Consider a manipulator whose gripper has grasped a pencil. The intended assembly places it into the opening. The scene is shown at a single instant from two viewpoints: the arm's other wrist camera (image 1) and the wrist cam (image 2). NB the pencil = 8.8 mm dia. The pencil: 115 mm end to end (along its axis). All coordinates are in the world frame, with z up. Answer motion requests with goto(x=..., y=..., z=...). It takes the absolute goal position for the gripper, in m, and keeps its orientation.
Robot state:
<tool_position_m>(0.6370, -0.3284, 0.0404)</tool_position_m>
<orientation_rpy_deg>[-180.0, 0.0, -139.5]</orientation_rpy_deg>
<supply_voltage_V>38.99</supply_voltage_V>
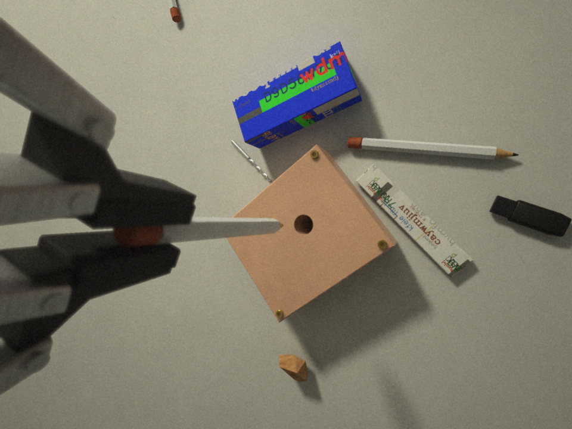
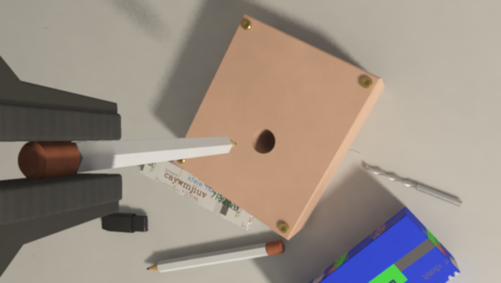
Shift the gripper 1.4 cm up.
goto(x=0.6370, y=-0.3284, z=0.0544)
